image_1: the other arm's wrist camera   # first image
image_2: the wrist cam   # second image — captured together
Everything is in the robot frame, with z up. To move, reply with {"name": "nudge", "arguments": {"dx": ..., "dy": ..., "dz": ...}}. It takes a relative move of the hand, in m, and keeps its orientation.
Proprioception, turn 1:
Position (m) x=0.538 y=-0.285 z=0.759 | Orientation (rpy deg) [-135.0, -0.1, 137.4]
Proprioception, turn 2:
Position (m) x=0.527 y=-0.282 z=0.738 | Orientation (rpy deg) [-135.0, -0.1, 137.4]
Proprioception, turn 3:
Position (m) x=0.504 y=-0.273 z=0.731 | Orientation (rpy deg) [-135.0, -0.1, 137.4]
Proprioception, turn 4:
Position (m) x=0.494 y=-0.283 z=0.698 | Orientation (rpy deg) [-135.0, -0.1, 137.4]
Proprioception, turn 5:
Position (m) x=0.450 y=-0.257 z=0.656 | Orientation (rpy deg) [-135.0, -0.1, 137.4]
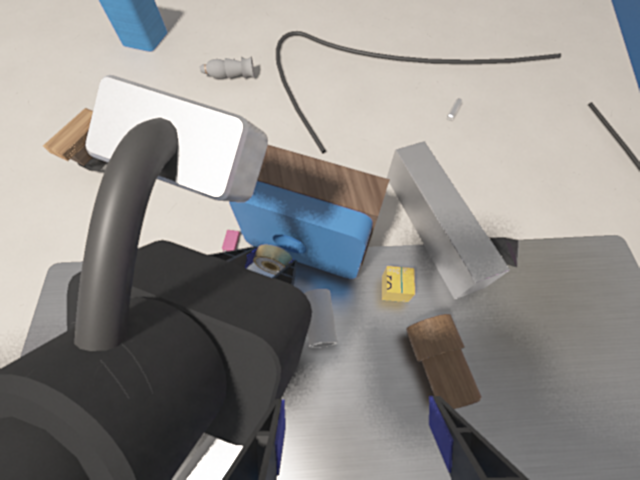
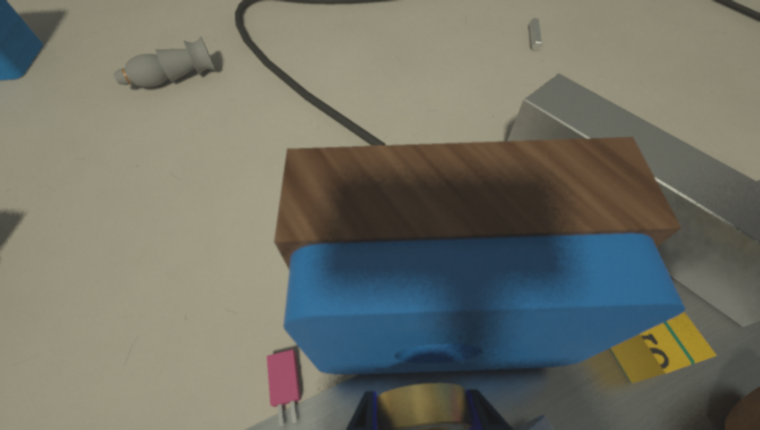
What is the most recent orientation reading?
[-135.0, -0.1, 137.4]
